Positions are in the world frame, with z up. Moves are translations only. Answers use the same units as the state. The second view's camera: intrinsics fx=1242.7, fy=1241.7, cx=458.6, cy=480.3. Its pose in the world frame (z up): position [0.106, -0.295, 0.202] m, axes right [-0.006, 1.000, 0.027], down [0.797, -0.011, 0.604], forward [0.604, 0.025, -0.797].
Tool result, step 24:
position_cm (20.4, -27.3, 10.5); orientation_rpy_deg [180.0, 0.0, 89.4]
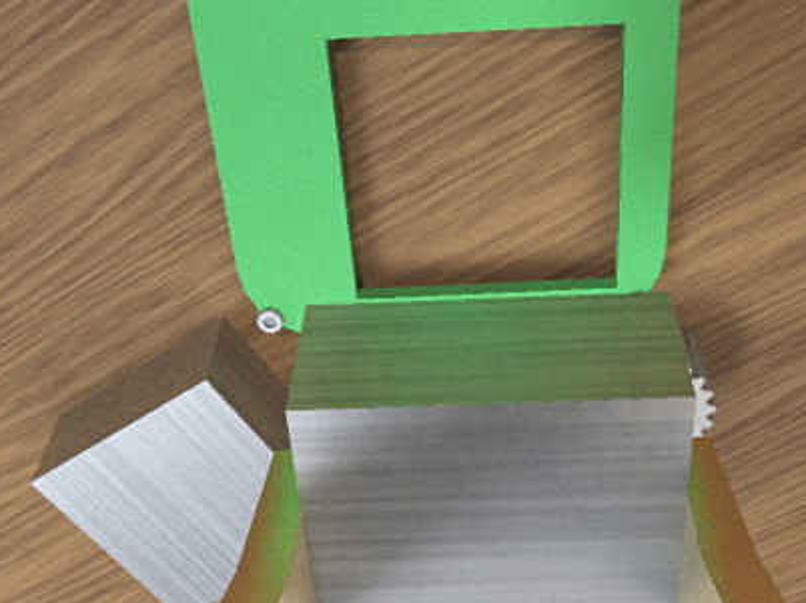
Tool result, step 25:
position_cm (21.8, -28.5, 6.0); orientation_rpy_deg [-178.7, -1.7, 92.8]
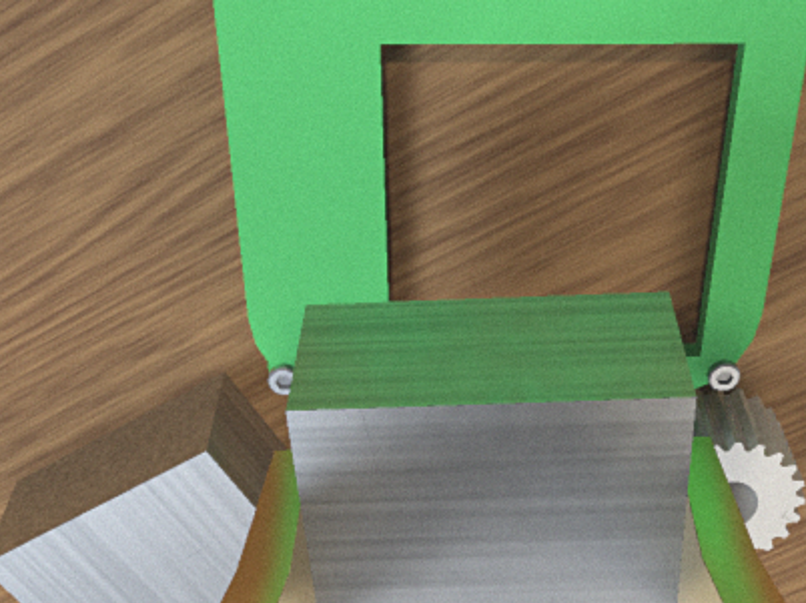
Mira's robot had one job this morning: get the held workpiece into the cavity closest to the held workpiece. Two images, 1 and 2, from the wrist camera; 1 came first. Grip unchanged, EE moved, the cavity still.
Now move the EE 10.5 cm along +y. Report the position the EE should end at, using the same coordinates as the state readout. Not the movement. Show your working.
Now at (21.8, -28.5, 6.0)
Move by (0.0, 10.5, 0.0)
x: 21.8 + 0.0 = 21.8
y: -28.5 + 10.5 = -18.0
z: 6.0 + 0.0 = 6.0
So: (21.8, -18.0, 6.0)
